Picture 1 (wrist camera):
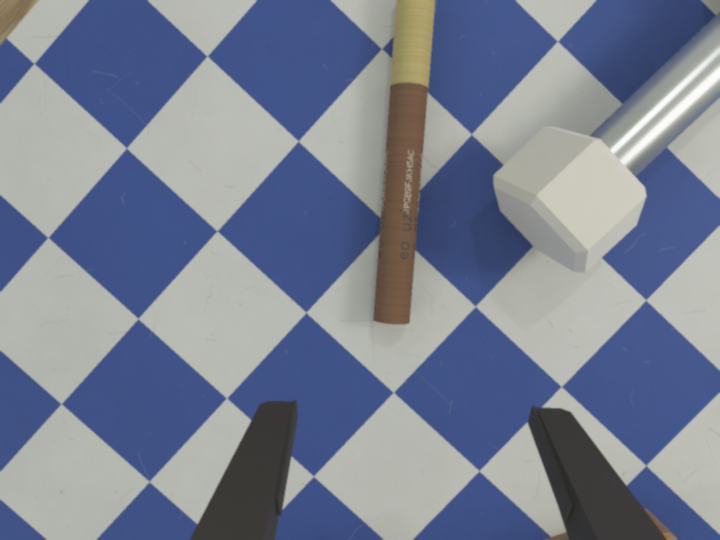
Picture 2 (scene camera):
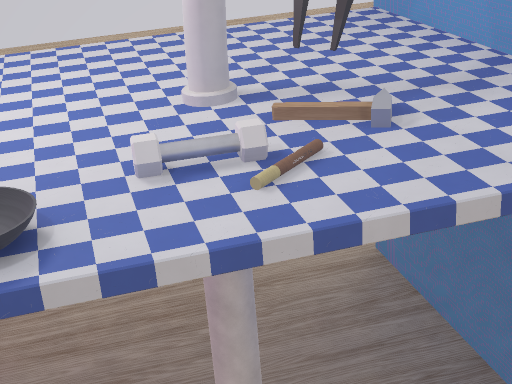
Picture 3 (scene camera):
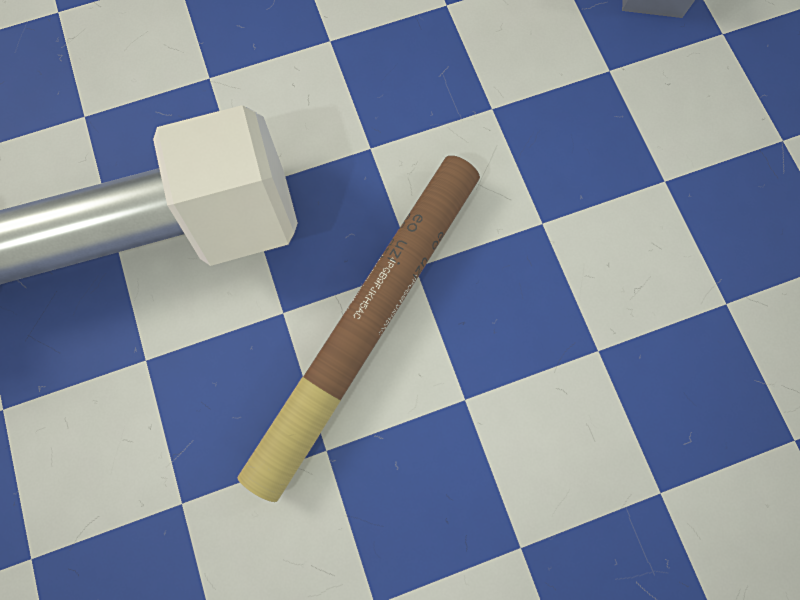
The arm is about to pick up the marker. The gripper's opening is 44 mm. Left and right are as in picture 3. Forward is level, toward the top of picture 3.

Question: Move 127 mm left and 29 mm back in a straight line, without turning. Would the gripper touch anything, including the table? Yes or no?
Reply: No
